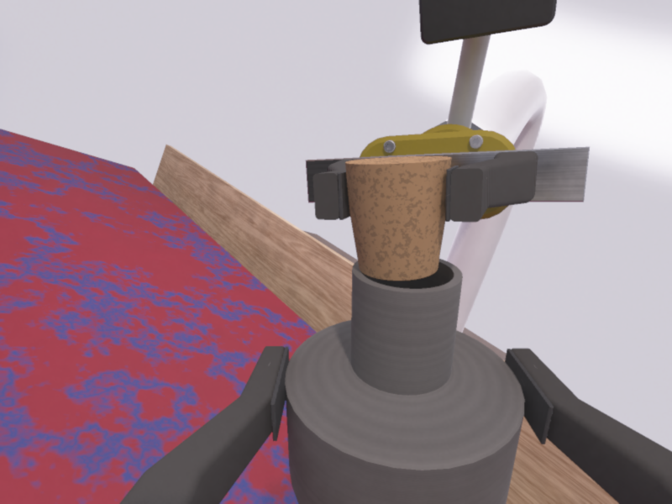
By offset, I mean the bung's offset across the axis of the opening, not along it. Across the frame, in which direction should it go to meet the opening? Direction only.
right
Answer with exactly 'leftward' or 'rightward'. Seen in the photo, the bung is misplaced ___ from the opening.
leftward
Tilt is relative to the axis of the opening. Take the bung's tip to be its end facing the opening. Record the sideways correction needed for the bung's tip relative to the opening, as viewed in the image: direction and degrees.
Left, 3°
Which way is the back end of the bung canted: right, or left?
It's canted left.
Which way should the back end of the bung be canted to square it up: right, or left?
It should be canted right.
